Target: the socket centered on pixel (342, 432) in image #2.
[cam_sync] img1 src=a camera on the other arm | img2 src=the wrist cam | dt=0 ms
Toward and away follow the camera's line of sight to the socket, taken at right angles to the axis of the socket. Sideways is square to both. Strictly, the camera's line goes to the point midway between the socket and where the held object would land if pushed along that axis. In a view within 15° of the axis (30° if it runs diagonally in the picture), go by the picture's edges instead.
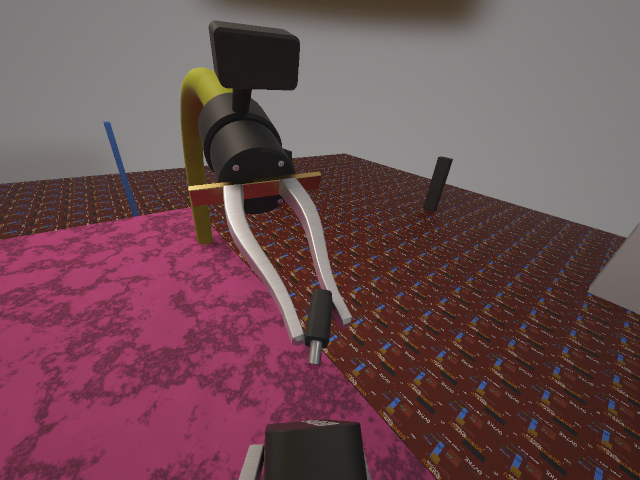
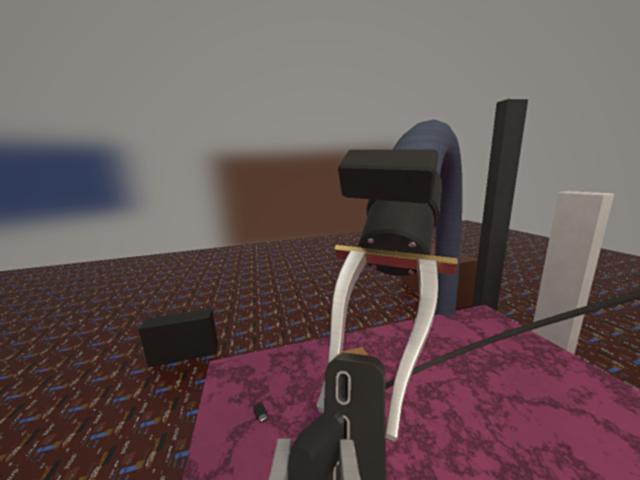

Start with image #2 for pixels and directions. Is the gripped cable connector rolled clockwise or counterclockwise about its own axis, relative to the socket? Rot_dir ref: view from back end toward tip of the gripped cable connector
clockwise

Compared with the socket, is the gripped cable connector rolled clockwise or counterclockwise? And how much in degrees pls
clockwise, 6 degrees

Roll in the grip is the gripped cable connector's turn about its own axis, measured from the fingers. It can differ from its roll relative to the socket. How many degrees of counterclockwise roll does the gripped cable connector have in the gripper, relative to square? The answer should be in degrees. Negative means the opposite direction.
-8

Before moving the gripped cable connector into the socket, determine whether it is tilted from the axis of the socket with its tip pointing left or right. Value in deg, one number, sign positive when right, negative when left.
+10

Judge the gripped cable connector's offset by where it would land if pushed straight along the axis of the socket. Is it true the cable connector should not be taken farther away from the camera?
No

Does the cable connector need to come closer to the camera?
No.
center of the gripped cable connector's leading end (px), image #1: (313, 366)
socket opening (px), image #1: (316, 422)
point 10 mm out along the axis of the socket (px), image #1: (315, 396)
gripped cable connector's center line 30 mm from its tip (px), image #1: (321, 304)
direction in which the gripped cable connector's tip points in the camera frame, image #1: [-0.12, 0.81, -0.57]
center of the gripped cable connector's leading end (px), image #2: (337, 429)
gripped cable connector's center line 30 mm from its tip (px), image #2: (305, 465)
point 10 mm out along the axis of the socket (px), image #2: (337, 442)
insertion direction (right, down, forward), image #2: [0.30, 0.19, 0.94]
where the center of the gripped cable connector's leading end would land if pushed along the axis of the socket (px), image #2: (346, 409)
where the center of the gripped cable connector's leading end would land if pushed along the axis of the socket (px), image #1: (316, 423)
